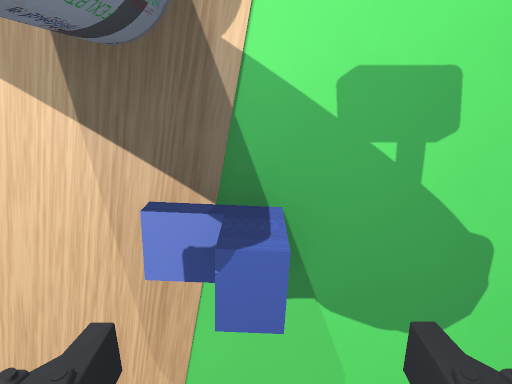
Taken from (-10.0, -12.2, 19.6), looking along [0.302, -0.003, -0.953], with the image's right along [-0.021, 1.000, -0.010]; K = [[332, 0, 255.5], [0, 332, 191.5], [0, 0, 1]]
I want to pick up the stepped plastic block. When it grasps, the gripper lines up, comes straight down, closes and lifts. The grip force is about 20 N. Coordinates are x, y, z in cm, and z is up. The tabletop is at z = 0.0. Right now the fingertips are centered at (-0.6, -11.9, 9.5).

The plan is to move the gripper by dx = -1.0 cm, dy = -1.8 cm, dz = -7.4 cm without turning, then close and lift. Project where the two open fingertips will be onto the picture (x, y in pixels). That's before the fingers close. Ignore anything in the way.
(137, 238) and (323, 237)

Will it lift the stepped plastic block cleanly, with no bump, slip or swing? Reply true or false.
true

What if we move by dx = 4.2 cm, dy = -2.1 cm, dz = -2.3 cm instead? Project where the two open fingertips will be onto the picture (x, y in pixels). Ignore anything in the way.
(104, 382) and (329, 382)

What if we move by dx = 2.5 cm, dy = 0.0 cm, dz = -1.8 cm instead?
(141, 361) and (381, 361)

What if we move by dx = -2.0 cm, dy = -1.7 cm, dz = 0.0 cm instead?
(64, 302) and (366, 301)

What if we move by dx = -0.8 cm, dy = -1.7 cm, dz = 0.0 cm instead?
(70, 329) and (363, 328)

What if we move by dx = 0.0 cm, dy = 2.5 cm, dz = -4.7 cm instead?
(203, 280) and (415, 279)

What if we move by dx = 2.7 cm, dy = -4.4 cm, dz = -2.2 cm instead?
(50, 356) and (282, 355)
